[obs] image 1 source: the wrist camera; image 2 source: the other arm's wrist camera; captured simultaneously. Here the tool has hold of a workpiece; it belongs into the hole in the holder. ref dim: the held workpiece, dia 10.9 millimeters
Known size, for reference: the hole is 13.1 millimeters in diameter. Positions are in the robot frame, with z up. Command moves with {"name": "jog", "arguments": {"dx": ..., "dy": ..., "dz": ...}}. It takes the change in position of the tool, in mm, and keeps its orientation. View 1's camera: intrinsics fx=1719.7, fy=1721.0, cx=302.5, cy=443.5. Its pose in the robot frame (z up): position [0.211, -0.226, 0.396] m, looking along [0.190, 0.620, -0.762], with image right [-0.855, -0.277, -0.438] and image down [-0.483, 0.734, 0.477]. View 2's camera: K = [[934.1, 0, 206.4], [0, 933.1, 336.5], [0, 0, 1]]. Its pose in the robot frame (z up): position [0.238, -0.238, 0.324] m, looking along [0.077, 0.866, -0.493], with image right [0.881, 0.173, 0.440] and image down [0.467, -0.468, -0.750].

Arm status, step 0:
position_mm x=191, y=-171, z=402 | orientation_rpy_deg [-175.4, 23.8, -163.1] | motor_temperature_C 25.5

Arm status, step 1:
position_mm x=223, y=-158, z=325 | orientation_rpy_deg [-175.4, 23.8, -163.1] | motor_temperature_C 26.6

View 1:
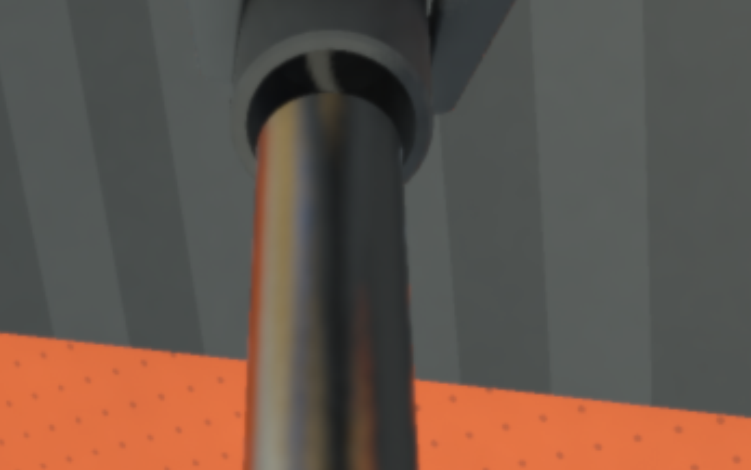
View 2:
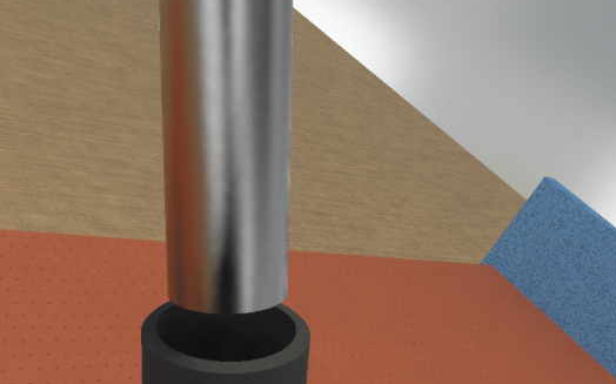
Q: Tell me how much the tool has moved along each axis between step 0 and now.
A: x=32, y=13, z=-77
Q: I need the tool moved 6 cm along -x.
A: {"name": "jog", "arguments": {"dx": -60, "dy": 0, "dz": 0}}
